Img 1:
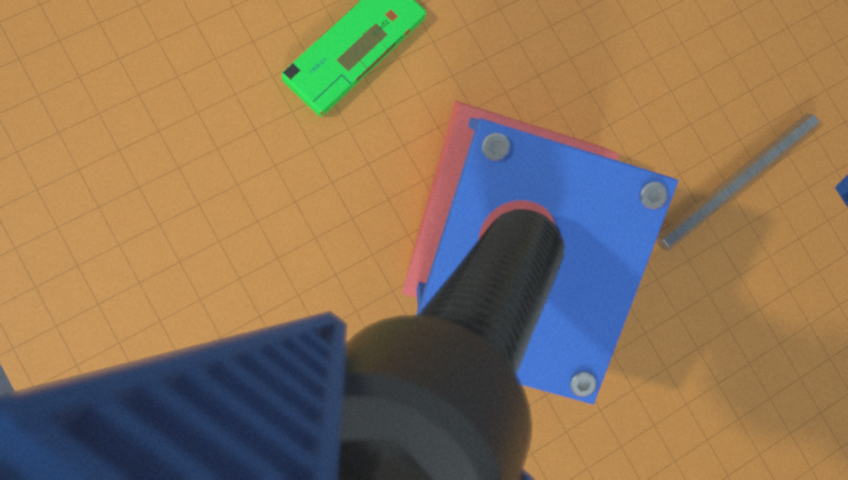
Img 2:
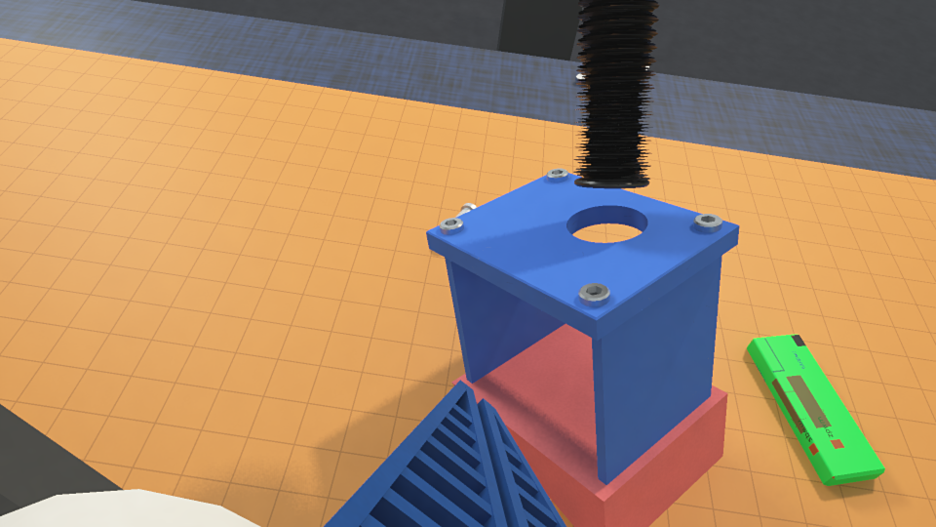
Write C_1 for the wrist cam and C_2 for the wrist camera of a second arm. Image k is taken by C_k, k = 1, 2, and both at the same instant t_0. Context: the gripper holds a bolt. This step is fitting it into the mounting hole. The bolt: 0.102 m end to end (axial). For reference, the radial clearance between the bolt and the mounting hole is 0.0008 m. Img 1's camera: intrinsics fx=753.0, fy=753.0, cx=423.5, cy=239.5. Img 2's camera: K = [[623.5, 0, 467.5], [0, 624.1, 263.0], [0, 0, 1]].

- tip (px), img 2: (611, 185)
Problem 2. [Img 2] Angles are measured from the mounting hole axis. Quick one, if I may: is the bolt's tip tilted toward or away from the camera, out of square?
Toward
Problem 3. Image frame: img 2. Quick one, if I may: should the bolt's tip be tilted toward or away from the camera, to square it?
Away
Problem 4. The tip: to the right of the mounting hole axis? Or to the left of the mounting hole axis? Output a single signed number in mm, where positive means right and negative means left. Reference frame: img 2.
1.4
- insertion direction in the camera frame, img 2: [0.14, 0.85, 0.50]
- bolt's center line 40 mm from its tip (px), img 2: (617, 22)
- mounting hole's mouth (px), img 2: (606, 223)
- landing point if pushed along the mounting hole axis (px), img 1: (517, 236)
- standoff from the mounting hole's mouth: 10.9 mm
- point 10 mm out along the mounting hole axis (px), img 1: (526, 250)
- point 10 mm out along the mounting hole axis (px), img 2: (605, 189)
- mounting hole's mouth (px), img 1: (519, 241)
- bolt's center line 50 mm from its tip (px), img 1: (476, 327)
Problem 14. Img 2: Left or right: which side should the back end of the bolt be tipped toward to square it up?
Left
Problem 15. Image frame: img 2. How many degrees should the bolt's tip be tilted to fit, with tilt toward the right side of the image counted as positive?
3°
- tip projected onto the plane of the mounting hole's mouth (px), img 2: (612, 222)
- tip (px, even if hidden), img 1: (524, 246)
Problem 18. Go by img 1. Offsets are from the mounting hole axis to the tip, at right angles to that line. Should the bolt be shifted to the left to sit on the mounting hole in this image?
No
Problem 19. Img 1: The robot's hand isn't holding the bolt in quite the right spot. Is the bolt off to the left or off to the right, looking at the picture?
It's off to the left.
